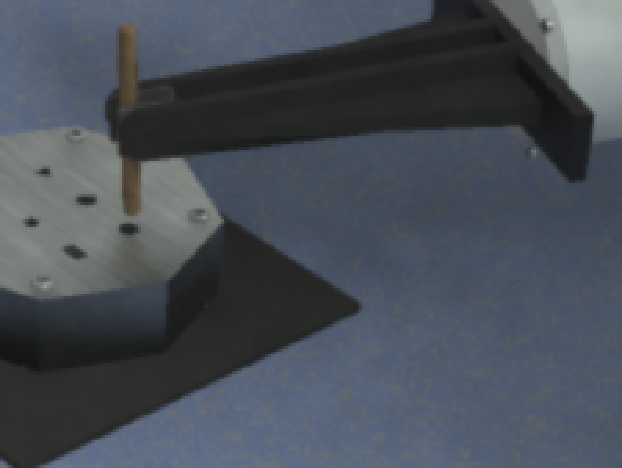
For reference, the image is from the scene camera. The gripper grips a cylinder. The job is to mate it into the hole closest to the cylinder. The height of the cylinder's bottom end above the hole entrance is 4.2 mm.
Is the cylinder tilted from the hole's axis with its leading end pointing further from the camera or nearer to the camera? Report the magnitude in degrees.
nearer, 5°
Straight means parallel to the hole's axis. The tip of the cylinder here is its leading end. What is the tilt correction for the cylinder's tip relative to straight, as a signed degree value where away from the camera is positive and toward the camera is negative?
+5°
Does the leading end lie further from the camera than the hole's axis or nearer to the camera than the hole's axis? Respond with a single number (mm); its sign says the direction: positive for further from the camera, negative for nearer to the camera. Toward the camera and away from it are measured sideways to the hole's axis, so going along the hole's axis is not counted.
2.3
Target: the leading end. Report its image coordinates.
(132, 213)
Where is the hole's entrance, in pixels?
(129, 229)
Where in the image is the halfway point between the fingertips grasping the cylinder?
(113, 125)
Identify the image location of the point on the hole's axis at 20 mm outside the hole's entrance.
(131, 171)
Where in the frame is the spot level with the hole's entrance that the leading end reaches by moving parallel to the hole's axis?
(131, 225)
